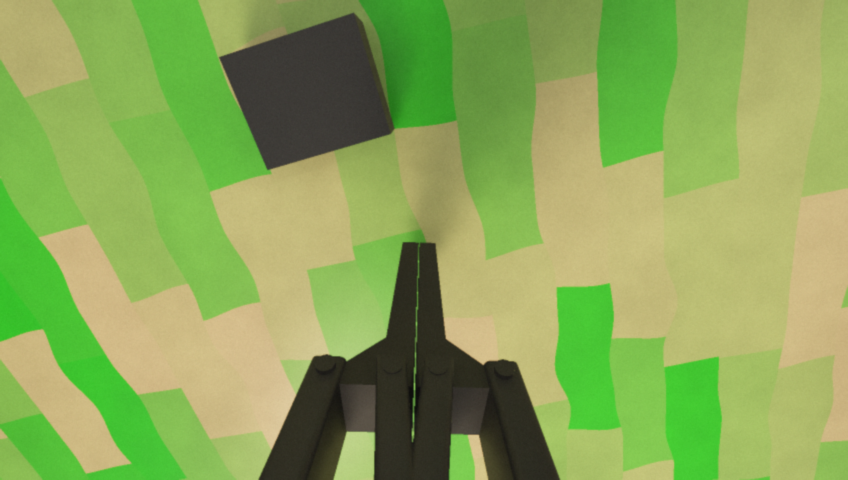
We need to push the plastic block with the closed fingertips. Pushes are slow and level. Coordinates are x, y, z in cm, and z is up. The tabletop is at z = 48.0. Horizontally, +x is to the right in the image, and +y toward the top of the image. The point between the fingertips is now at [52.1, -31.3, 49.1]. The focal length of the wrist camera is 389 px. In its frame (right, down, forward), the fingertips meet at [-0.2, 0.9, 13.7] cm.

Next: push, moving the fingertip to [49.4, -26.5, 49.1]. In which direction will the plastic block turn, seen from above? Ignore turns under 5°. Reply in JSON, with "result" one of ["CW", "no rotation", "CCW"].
{"result": "no rotation"}

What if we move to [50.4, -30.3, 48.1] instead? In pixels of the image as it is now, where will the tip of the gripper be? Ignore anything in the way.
[371, 228]
